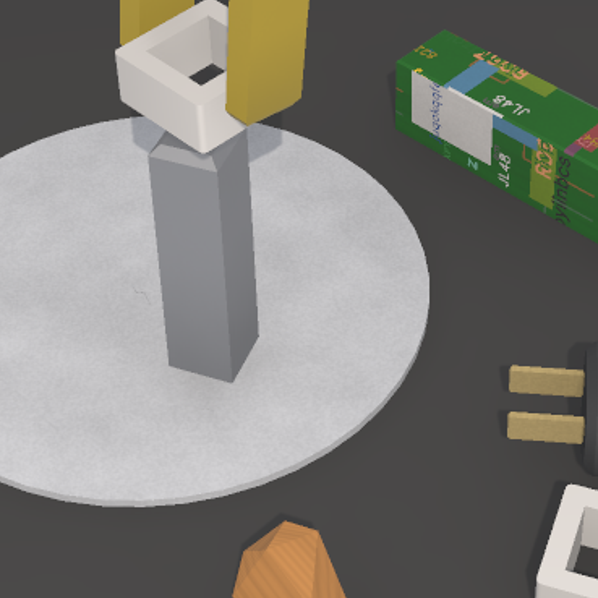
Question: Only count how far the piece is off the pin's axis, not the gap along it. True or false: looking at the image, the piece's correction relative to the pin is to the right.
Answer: False
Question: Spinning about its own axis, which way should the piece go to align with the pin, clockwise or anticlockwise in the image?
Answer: It should go anticlockwise.
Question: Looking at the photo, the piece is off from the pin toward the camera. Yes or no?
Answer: Yes
